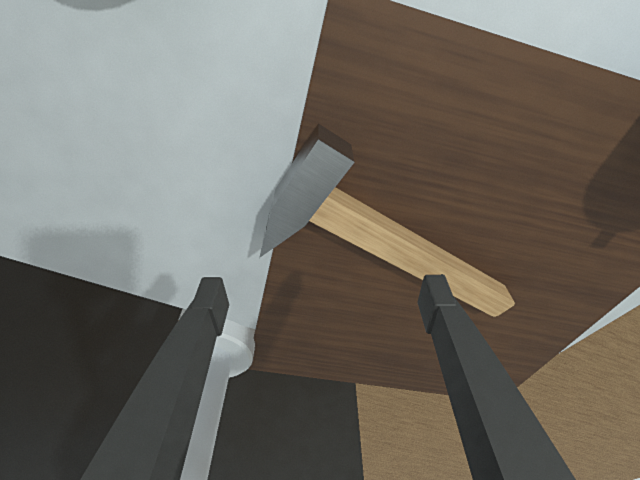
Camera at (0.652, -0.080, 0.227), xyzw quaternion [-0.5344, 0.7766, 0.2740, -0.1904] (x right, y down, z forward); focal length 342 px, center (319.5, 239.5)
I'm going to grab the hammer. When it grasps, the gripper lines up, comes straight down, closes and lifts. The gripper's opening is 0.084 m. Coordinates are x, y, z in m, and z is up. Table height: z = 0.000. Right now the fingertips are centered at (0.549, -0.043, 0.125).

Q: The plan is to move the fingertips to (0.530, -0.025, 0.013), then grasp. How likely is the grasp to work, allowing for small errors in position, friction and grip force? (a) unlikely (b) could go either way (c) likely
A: c

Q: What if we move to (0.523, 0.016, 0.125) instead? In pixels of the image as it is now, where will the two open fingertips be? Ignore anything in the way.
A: (153, 351) and (315, 349)

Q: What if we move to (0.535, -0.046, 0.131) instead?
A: (245, 319) and (436, 317)

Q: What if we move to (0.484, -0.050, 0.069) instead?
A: (304, 288) and (430, 286)

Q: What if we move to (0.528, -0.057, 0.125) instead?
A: (277, 312) and (460, 310)

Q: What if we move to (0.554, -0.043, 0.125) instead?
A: (219, 283) and (417, 280)

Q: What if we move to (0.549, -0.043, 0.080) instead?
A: (244, 228) and (400, 226)

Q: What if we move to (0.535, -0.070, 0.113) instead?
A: (298, 276) and (479, 273)

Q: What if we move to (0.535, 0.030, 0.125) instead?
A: (113, 344) and (280, 342)
